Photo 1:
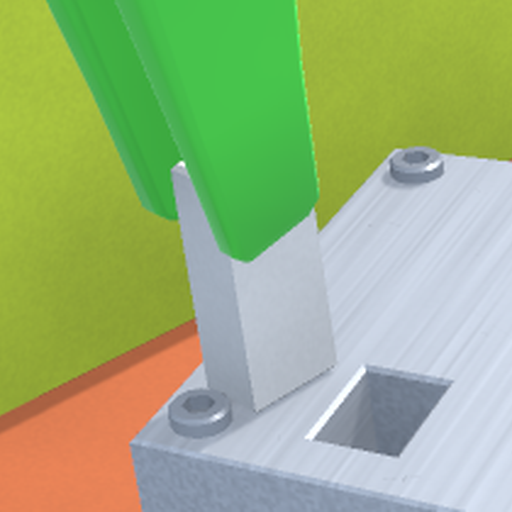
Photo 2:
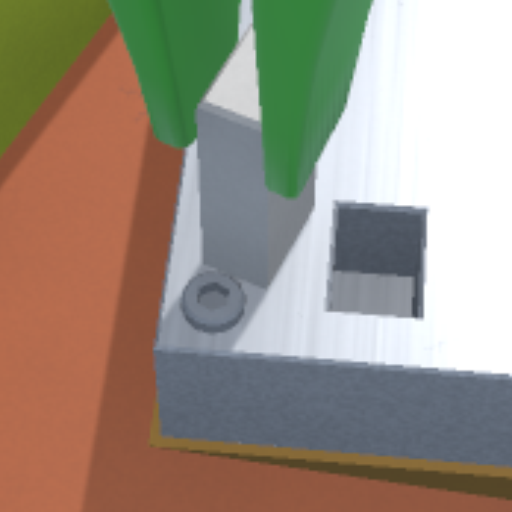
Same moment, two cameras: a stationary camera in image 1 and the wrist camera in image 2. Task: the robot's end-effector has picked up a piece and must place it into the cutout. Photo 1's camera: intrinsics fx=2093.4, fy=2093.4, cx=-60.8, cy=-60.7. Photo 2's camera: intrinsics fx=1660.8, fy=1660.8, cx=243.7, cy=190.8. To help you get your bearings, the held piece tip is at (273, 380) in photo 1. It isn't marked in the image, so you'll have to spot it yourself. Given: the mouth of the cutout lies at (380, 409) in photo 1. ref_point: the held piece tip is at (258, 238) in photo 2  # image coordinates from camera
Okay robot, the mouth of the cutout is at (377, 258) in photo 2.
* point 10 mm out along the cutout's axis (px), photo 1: (368, 323)
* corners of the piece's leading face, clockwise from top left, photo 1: (216, 391), (288, 348), (330, 368), (256, 412)
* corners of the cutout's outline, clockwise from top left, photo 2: (338, 204), (422, 211), (418, 314), (329, 307)
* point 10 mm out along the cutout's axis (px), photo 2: (383, 201)
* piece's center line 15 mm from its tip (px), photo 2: (259, 151)
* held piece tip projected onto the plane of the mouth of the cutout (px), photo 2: (258, 239)
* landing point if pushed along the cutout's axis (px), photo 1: (273, 381)
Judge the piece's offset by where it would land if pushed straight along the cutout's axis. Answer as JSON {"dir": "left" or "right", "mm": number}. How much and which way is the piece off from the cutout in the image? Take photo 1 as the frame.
{"dir": "left", "mm": 10.3}
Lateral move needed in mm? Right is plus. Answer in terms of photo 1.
10.3 mm
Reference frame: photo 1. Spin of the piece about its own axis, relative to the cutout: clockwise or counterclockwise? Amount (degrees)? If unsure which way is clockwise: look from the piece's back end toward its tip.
21 deg clockwise
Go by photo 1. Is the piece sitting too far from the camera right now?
Yes
